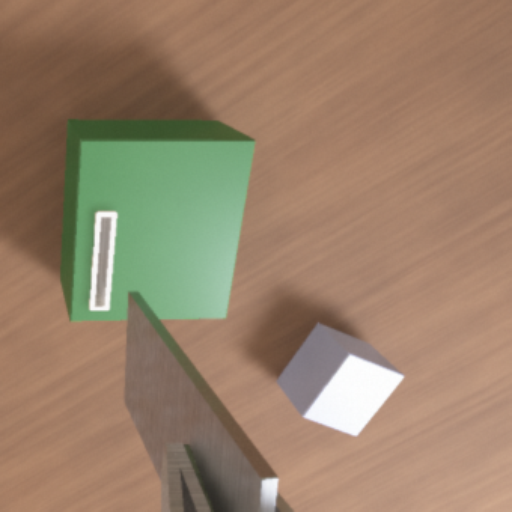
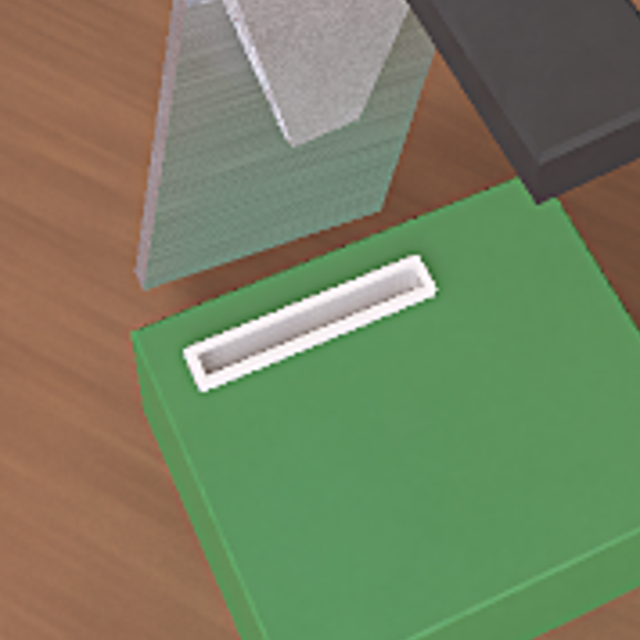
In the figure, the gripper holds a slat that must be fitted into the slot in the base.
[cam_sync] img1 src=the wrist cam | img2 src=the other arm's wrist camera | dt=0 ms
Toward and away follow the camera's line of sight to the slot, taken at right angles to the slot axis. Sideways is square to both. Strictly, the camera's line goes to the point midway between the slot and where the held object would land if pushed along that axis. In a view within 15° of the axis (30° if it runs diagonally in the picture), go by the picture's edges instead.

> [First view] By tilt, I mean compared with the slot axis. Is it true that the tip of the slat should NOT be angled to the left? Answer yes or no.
yes
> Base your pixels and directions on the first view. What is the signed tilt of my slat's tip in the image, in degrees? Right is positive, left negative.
-6°
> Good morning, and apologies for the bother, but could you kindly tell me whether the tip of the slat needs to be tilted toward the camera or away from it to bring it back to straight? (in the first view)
Toward
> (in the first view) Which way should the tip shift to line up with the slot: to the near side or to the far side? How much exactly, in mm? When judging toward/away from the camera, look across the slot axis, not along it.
9 mm to the near side
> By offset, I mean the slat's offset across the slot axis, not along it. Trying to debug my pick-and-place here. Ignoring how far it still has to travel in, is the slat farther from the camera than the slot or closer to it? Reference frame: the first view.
Farther
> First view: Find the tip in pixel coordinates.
(130, 347)
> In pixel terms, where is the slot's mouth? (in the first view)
(102, 263)
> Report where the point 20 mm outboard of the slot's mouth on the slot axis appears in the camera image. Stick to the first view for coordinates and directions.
(116, 295)
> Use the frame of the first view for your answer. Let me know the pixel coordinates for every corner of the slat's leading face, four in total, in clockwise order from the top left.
(128, 291), (137, 290), (133, 400), (123, 401)
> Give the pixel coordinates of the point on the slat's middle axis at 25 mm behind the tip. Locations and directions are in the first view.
(164, 406)
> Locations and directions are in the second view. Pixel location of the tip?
(261, 241)
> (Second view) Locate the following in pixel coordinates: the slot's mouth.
(312, 319)
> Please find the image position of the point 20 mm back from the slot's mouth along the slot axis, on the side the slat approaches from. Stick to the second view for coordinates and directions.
(312, 255)
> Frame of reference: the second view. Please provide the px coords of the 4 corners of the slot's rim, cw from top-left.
(196, 354), (413, 265), (424, 285), (206, 376)
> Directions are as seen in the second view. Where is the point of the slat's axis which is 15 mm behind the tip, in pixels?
(274, 184)
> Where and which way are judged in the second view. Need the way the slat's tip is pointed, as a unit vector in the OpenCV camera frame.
[-0.19, 0.60, 0.77]
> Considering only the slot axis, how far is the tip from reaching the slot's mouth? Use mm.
33 mm
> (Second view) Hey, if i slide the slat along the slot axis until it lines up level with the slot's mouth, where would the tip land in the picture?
(264, 349)
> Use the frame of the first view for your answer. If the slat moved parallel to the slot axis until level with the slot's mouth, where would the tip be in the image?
(105, 283)
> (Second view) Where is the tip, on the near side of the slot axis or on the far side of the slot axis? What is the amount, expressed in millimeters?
5 mm to the near side
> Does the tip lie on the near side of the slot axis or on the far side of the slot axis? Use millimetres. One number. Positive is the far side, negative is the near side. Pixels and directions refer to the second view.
-5
